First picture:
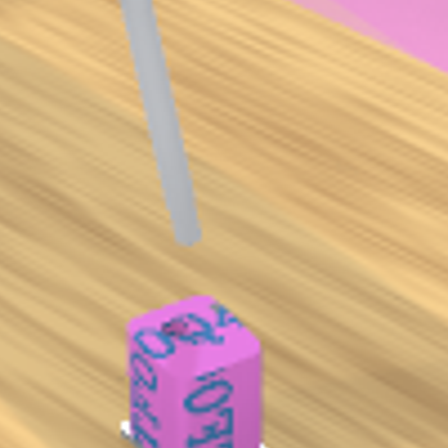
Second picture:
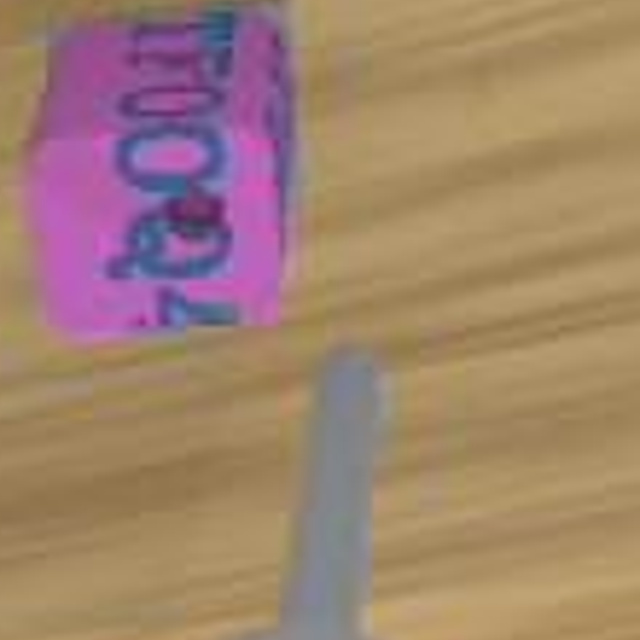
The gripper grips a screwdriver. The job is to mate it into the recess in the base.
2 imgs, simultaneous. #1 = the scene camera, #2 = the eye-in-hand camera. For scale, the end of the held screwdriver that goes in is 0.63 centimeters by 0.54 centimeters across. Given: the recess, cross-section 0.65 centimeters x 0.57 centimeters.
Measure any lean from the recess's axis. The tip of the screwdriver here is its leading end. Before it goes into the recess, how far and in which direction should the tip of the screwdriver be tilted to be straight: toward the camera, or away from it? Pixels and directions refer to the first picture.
6.6° toward the camera

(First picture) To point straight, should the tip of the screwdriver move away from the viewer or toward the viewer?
toward

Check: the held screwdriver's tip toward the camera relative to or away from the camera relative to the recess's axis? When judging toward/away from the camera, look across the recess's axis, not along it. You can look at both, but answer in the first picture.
Away

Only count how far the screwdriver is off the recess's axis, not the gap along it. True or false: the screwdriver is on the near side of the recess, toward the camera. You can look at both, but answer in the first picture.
False

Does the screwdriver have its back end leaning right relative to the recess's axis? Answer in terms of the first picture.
No

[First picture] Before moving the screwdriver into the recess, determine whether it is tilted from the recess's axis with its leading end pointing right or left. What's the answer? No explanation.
Right

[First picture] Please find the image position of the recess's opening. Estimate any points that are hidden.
x=175, y=328

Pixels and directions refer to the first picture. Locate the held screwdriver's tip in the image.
x=188, y=237

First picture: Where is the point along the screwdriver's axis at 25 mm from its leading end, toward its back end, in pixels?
x=168, y=147

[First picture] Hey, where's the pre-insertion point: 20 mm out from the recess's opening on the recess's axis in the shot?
x=173, y=249

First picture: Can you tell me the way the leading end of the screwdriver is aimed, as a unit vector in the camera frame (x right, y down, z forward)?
[0.16, 0.74, 0.66]

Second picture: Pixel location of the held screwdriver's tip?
x=349, y=367

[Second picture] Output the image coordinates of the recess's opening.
x=194, y=213

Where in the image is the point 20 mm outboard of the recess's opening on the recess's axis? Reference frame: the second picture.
x=179, y=319

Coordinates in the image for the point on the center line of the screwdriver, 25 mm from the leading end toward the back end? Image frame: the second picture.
x=336, y=471

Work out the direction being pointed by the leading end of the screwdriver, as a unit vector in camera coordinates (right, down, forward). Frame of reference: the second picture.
[0.18, -0.48, 0.86]

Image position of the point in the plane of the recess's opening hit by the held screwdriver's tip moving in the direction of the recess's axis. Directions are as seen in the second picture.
x=351, y=315

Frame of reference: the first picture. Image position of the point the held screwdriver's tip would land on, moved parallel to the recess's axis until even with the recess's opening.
x=189, y=275
